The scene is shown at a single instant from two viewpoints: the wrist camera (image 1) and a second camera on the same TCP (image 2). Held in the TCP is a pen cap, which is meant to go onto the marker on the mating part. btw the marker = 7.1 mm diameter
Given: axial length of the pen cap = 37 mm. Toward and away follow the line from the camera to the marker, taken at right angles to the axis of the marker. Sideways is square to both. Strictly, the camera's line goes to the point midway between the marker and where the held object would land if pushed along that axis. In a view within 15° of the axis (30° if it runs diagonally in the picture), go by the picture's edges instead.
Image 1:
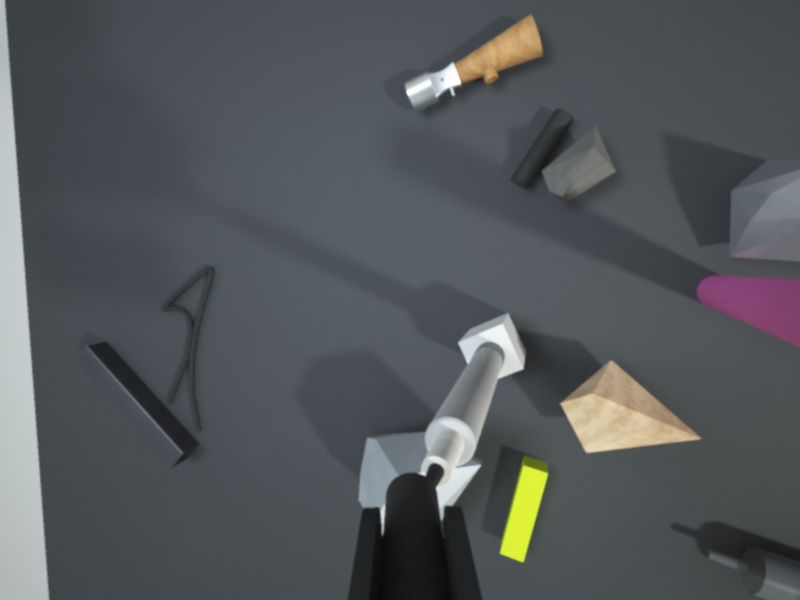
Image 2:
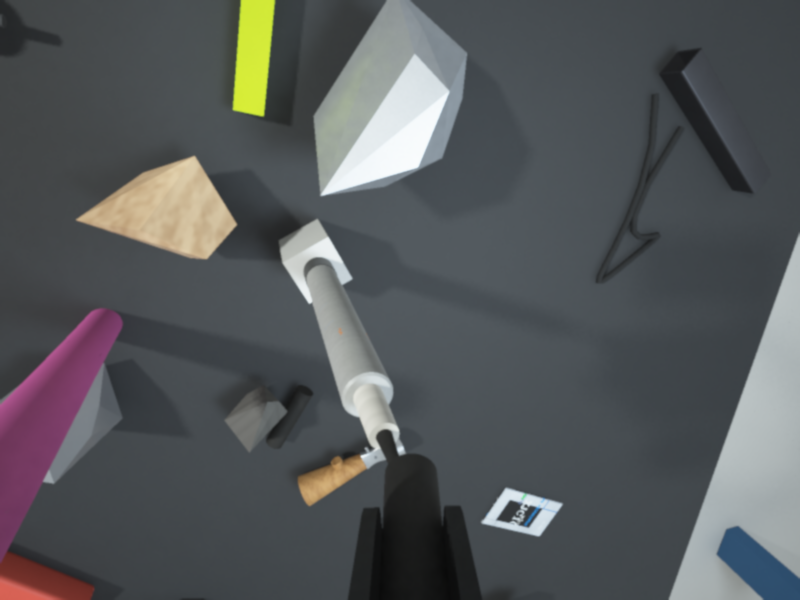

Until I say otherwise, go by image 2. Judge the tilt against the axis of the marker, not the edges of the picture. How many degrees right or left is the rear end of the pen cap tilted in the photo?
15.4° left.

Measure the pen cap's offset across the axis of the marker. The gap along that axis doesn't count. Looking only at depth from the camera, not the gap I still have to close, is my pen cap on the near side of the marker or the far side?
It's on the far side.

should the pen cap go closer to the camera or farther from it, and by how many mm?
closer to the camera, 0.9 mm

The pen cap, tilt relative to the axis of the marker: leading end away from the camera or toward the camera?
Away
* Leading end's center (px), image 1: (411, 496)
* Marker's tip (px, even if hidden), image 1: (424, 495)
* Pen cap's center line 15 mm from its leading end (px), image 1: (413, 550)
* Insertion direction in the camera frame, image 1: [0.29, -0.10, 0.95]
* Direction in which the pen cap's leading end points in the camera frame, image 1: [0.01, -0.13, 0.99]
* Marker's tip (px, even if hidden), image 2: (397, 469)
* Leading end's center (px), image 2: (410, 473)
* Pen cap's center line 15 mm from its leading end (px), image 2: (413, 544)
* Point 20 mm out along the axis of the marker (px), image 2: (435, 565)
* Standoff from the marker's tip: 1.4 mm
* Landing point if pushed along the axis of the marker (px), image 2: (408, 467)
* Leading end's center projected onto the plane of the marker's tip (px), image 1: (413, 492)
